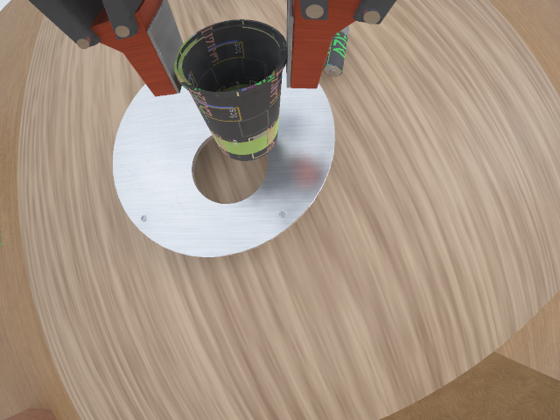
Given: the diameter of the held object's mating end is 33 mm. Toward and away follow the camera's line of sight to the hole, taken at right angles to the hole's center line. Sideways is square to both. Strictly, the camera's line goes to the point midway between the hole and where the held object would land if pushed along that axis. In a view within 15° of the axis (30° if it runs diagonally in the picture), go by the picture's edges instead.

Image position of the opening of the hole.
(228, 164)
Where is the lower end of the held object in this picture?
(246, 133)
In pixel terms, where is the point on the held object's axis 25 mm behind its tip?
(240, 105)
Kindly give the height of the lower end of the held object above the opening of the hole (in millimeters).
14.1
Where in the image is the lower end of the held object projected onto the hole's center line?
(222, 156)
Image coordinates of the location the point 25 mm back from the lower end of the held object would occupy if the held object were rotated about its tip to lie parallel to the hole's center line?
(236, 109)
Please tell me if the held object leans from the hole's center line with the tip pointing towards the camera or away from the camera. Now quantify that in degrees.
3° towards
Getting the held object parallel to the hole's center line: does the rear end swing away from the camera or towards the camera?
Towards
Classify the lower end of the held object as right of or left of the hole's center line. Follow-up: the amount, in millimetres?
17.4 mm right
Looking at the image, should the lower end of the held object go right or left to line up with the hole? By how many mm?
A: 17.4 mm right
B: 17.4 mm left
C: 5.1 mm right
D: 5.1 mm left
B
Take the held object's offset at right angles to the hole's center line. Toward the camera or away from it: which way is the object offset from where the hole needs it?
Away
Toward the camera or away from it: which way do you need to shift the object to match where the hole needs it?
Toward
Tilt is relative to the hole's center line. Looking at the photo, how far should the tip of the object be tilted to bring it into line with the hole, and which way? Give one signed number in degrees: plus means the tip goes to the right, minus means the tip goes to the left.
6°
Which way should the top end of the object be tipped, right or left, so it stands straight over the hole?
It should be tipped left.
